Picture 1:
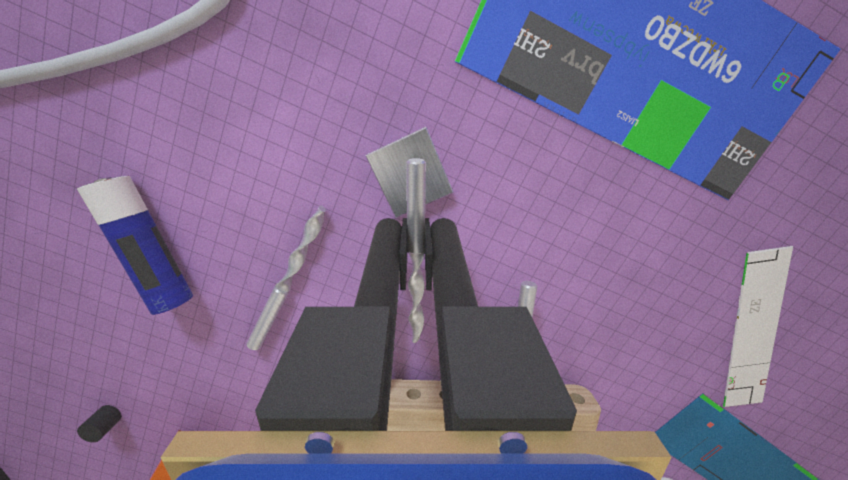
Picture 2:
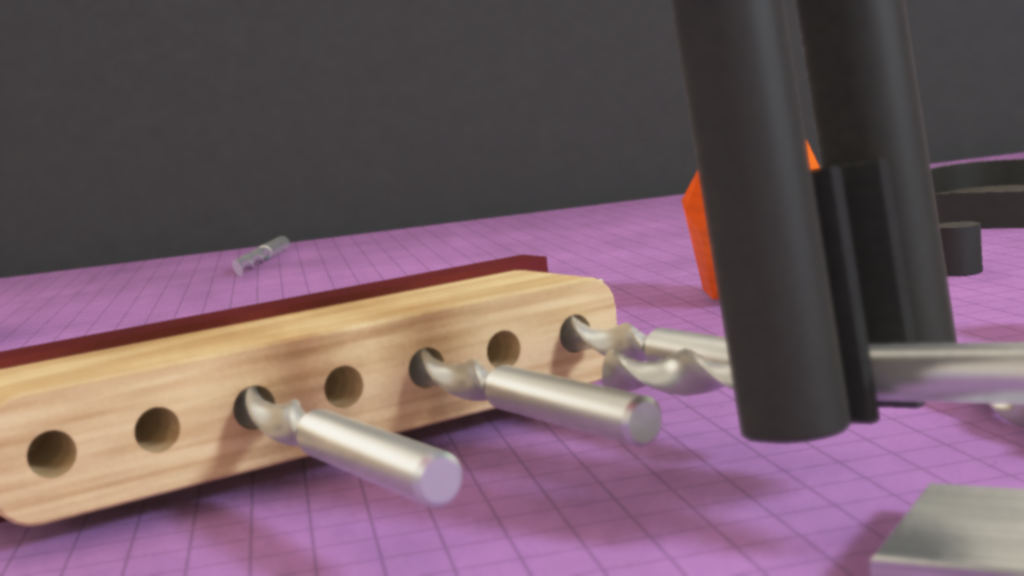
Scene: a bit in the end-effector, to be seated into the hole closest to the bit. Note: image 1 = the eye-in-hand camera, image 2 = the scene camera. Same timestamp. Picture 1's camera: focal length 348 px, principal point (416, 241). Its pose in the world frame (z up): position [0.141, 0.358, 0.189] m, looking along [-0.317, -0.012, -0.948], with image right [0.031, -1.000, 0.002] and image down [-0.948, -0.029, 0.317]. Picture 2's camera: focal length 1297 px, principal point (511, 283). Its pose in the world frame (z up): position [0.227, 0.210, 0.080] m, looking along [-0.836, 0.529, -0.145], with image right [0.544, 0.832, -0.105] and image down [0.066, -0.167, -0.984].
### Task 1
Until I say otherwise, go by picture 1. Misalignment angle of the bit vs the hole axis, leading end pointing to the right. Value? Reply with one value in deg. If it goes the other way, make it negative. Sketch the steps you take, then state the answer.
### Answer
Leading end at (416, 337)
50 mm back along its center line: (416, 256)
If it were straight, that would be at (419, 252)
The difference has a component of 3.3 px to the left
At about 2.03 px/mm, that's 3.3 / 2.03 = 1.6 mm
Its tail end leans asin(1.6 / 50) = 2° that way, so its leading end points to the right
=> +2

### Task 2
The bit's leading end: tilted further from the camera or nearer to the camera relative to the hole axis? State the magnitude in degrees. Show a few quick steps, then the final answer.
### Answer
Leading end at (416, 337)
50 mm back along its center line: (416, 256)
If it were straight, that would be at (419, 252)
The difference has a component of 4.2 px nearer to the camera
At about 0.71 px/mm, that's 4.2 / 0.71 = 5.9 mm
Its tail end leans asin(5.9 / 50) = 7° that way, so its leading end points further from the camera
=> Further, 7°
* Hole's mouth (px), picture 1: (413, 393)
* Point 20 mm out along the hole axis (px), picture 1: (414, 365)
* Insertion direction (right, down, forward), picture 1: [-0.04, 0.95, 0.32]
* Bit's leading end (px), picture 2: (609, 371)
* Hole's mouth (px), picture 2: (503, 350)
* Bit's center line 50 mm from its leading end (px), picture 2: (803, 372)
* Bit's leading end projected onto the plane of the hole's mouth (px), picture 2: (503, 349)
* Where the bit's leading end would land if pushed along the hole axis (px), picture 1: (413, 394)
